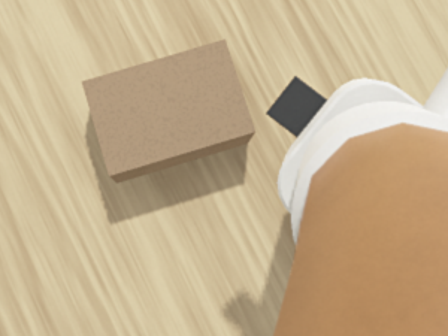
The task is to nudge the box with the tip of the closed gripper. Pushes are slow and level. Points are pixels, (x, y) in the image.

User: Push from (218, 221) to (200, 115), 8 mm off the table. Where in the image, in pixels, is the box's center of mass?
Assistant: (168, 114)

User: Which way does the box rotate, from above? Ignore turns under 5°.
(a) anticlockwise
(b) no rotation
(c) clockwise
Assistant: a
